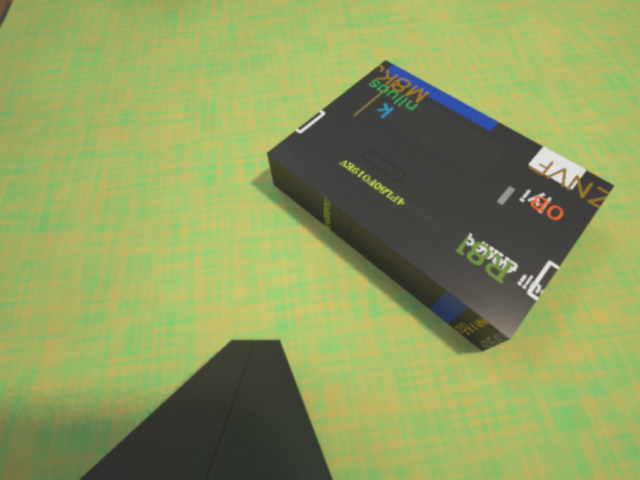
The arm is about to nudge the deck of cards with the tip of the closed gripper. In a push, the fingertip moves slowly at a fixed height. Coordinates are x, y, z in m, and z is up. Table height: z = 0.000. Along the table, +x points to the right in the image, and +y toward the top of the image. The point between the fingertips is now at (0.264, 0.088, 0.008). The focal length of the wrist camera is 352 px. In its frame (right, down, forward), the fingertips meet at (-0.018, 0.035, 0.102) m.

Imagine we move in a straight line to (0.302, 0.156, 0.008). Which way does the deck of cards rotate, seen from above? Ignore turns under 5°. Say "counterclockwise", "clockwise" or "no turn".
clockwise

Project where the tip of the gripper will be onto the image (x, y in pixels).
(374, 171)

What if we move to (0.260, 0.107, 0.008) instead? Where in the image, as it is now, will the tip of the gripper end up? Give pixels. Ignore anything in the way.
(251, 296)

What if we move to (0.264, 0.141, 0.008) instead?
(270, 206)
